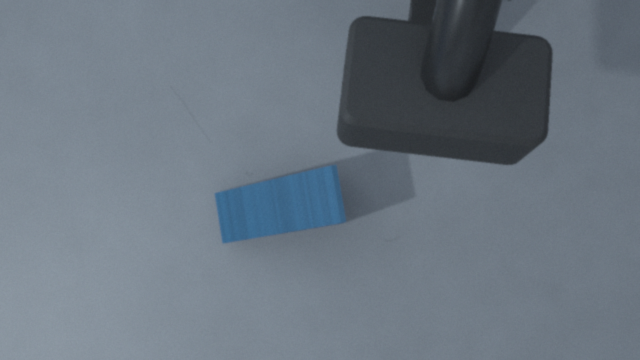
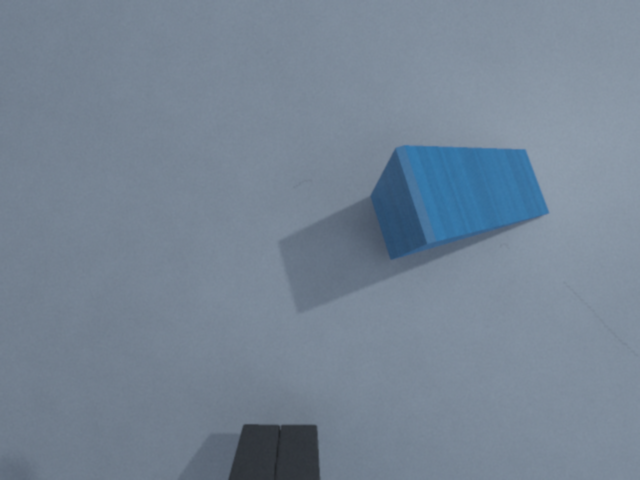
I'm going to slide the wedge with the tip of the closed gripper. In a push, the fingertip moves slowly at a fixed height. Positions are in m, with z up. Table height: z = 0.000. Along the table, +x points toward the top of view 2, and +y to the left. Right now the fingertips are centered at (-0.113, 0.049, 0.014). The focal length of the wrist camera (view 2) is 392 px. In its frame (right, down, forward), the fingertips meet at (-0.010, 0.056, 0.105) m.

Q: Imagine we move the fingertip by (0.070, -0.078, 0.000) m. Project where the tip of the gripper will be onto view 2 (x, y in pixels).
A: (550, 193)

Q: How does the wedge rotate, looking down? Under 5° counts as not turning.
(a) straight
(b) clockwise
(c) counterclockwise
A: c

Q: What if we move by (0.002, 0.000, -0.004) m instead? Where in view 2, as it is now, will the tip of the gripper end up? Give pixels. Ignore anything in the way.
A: (282, 434)

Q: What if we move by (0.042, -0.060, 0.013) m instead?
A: (517, 288)

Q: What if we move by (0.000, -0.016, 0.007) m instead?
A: (342, 458)
